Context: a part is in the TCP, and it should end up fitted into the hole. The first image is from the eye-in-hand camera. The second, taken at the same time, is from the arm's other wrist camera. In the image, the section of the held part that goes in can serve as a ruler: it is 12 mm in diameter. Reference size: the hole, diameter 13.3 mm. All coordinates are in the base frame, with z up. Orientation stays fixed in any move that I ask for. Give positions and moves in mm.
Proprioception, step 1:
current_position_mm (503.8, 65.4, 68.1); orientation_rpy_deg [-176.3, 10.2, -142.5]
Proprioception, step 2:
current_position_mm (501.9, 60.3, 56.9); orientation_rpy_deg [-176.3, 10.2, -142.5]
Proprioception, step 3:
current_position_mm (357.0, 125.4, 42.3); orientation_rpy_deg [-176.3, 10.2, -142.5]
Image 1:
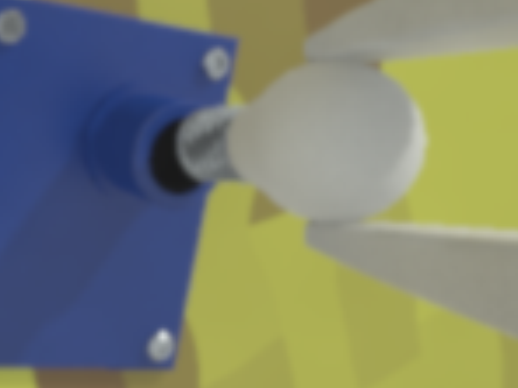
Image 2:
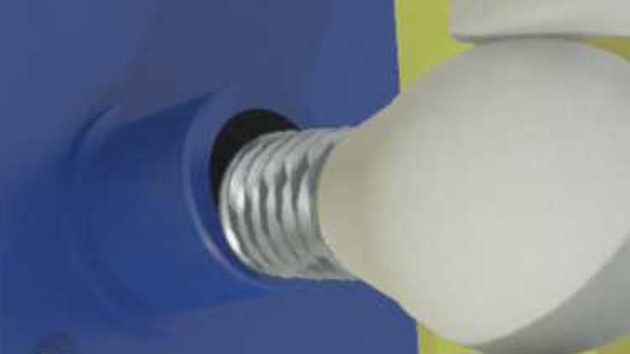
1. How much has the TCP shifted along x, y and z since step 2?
(-144.9, 65.1, -14.6)
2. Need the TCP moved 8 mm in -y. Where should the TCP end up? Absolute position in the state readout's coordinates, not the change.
(357.0, 117.4, 42.3)
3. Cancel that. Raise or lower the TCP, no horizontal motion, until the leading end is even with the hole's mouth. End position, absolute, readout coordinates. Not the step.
(357.0, 125.4, 39.7)
